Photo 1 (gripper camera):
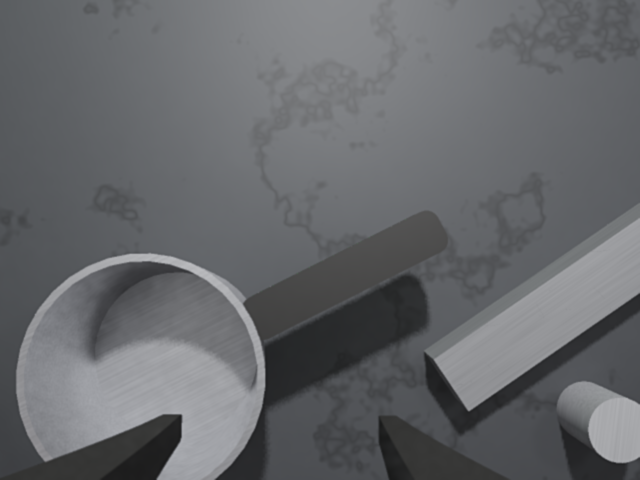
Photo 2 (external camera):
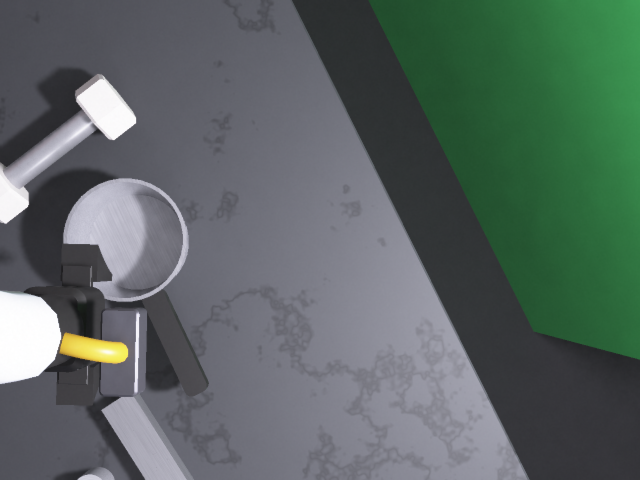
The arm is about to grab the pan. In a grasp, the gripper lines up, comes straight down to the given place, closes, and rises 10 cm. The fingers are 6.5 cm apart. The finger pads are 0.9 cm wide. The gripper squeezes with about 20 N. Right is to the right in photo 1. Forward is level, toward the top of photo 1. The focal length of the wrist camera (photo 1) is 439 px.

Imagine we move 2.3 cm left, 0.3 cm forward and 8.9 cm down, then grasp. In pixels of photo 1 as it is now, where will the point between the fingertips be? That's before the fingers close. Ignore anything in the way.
(251, 358)

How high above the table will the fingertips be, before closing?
2.8 cm

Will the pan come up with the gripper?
Yes.

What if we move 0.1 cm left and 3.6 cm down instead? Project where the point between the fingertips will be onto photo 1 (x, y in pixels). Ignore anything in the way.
(286, 393)

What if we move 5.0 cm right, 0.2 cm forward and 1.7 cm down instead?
(420, 403)
